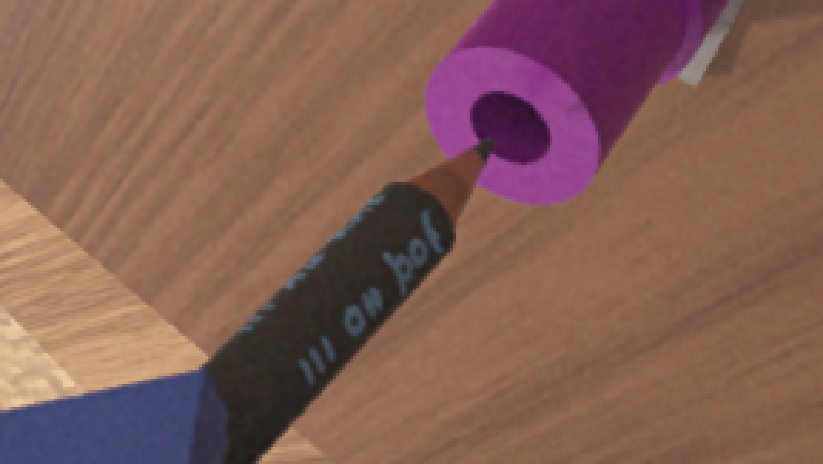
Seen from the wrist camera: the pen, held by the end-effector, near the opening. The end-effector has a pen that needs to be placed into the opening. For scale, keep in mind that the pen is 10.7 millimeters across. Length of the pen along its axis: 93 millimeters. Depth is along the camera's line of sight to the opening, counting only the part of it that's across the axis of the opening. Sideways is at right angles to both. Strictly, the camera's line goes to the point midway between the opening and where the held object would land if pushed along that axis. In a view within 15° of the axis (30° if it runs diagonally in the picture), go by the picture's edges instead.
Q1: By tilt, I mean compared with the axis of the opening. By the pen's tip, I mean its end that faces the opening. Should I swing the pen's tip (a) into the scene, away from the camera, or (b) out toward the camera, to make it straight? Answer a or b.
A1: b
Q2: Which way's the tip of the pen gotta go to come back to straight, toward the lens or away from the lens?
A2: Toward
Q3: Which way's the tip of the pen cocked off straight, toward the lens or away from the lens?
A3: Away
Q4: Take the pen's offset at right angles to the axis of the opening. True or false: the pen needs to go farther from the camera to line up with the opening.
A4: True
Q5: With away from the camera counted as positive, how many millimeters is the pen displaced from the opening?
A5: -1 mm
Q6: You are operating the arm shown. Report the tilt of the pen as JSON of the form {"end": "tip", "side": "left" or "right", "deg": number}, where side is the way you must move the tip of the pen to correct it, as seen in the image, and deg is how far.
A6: {"end": "tip", "side": "left", "deg": 4.4}
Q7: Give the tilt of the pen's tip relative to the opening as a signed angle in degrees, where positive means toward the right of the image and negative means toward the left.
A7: +4.4°
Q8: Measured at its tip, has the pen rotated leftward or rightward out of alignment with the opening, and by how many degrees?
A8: Rightward, 4.4°
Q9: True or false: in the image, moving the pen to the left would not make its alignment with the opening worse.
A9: False
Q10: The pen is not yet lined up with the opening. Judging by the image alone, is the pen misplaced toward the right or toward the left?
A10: Toward the left
